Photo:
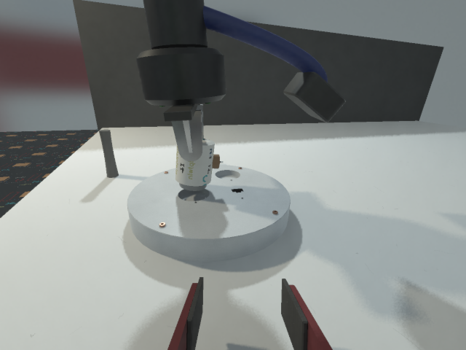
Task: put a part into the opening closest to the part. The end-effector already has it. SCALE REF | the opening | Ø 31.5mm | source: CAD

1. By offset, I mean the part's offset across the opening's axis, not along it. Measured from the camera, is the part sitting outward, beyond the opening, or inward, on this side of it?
Outward

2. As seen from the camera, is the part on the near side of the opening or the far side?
far

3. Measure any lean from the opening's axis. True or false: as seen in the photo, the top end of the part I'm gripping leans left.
False

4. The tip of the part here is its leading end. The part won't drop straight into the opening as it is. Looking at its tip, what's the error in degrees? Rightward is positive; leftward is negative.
-6°
